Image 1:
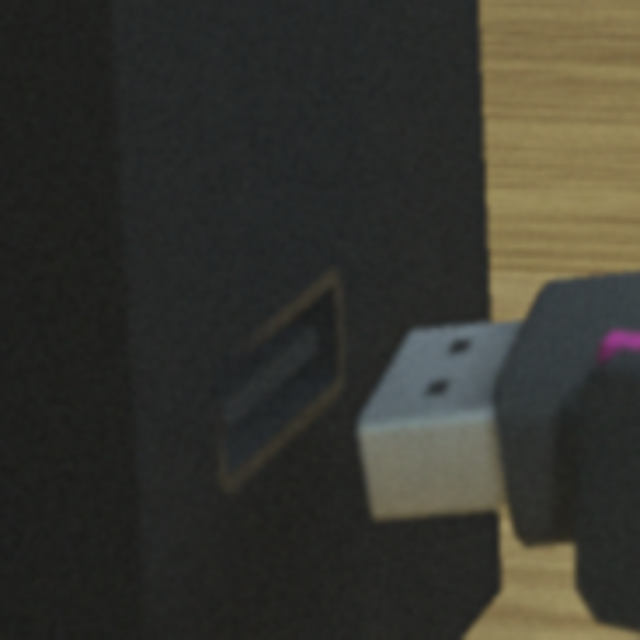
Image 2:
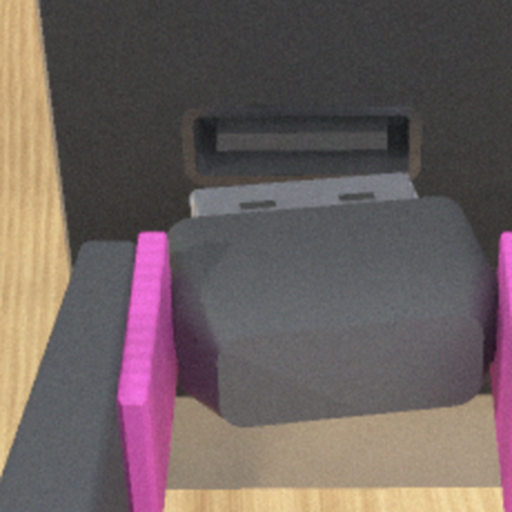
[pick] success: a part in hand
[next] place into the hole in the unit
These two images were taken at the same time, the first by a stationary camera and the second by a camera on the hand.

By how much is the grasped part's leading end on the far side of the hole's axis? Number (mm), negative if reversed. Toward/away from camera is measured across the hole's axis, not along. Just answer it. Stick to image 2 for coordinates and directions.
3

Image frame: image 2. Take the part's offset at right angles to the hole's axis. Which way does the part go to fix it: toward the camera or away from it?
Toward the camera, 3 mm.

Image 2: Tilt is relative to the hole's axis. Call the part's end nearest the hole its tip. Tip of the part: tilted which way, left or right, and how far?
9° to the left

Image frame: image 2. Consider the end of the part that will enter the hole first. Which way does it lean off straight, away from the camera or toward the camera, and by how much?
Away from the camera, 7°

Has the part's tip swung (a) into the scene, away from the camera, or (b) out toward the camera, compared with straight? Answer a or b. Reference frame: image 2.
a
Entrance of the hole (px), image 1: [282, 377]
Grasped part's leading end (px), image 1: [391, 421]
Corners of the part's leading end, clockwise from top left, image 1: [410, 328], [425, 421], [370, 523], [354, 422]
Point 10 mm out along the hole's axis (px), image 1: [417, 387]
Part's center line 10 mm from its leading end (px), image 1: [533, 408]
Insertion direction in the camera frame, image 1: [-0.94, -0.01, 0.35]
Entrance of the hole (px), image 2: [301, 145]
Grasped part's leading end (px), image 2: [301, 210]
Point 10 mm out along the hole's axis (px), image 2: [300, 200]
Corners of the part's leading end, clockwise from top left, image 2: [189, 188], [409, 170], [408, 232], [193, 250]
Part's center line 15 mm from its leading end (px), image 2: [324, 285]
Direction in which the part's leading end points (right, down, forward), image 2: [-0.16, -0.48, 0.86]
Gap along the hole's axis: 8 mm
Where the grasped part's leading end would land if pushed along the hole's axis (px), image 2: [302, 167]
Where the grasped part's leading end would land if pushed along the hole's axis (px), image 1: [284, 413]
